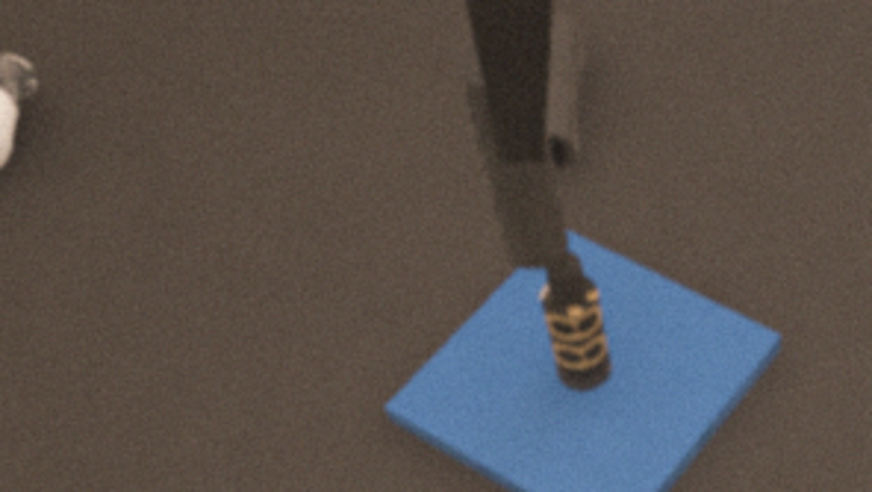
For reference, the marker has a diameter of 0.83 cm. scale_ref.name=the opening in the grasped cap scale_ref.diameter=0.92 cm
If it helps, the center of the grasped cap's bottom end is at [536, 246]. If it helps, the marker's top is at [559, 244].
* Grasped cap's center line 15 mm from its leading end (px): [524, 192]

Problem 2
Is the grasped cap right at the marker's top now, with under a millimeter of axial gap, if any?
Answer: Yes
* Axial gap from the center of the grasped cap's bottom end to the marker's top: 0 mm
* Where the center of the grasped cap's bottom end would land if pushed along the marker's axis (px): [537, 247]
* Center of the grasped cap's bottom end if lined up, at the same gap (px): [558, 244]
